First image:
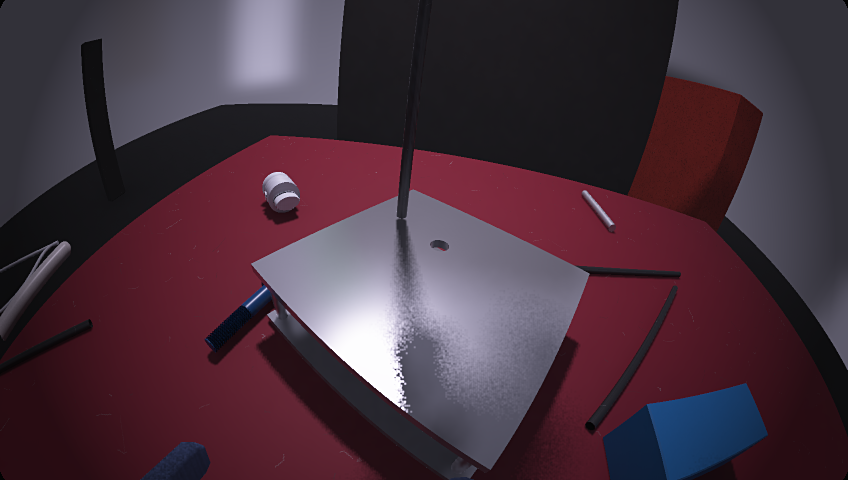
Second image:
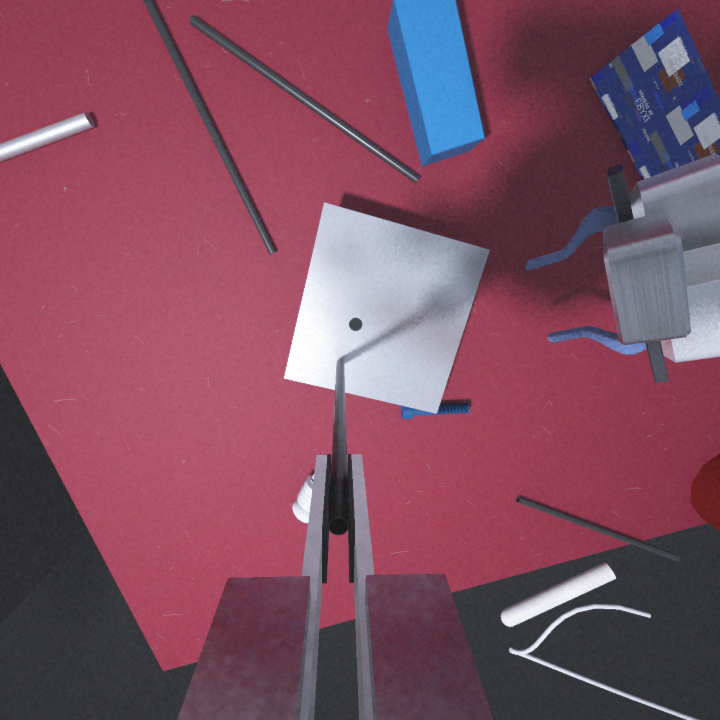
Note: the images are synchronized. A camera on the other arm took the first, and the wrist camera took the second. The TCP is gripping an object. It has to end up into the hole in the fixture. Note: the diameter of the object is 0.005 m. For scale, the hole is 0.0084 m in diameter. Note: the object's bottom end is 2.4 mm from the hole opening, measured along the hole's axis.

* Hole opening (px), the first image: (439, 245)
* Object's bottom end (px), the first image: (401, 215)
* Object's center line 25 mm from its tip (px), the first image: (406, 166)
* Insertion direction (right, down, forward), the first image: [-0.12, 0.82, 0.56]
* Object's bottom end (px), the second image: (340, 362)
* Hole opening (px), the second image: (355, 324)
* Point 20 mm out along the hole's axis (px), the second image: (356, 330)
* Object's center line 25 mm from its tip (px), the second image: (340, 374)
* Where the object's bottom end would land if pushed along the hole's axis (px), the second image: (340, 362)
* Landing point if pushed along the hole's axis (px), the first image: (401, 220)

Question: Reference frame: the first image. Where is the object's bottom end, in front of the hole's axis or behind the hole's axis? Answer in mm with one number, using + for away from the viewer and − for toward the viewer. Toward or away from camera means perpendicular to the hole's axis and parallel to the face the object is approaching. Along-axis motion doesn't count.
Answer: 17

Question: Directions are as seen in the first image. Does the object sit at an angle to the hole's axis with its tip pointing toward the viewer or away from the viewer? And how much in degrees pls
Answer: 0°

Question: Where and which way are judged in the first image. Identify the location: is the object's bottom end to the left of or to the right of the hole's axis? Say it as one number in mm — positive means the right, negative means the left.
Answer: -19

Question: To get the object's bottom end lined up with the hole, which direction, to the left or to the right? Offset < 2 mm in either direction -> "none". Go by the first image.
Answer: Right
